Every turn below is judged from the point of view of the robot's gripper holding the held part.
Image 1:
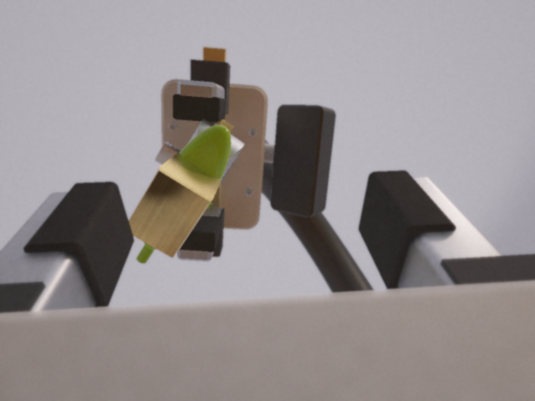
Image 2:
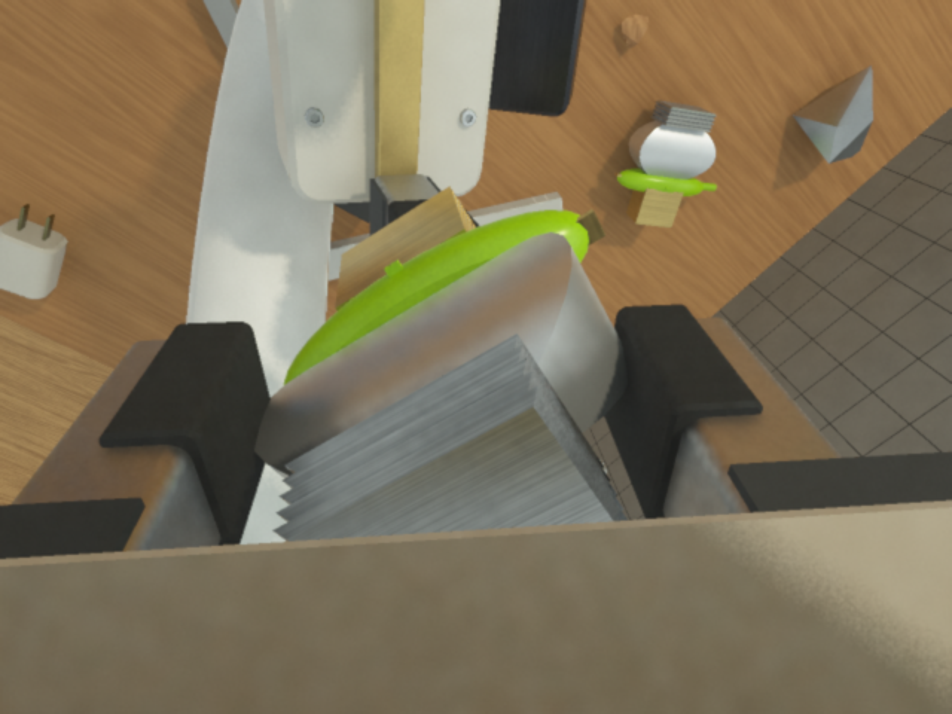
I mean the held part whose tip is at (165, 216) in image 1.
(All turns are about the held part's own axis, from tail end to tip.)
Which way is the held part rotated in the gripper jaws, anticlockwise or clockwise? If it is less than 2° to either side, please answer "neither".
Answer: Anticlockwise
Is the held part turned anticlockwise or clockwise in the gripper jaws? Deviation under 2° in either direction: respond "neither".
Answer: Anticlockwise
